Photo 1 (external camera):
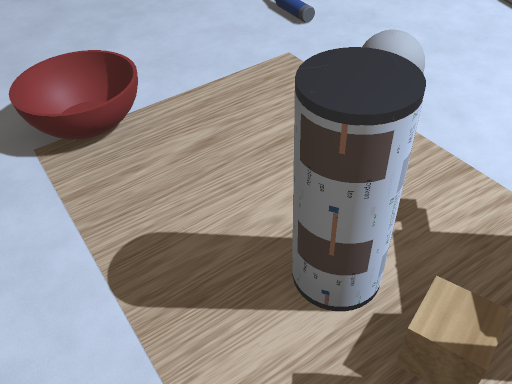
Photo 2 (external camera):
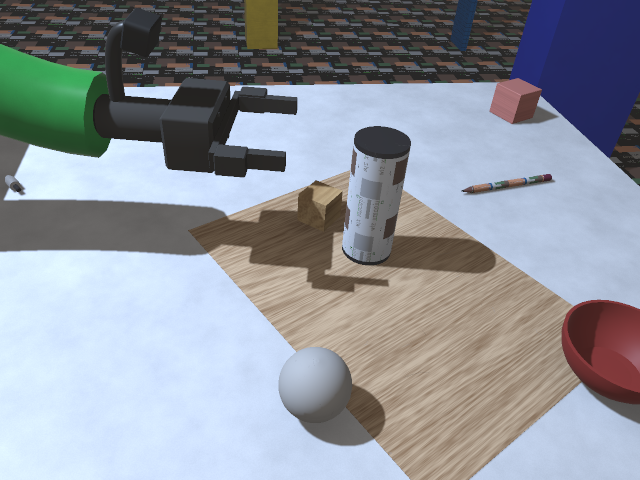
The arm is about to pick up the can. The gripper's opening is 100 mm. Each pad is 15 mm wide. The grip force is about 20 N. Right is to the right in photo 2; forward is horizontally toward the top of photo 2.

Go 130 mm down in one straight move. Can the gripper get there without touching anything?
No
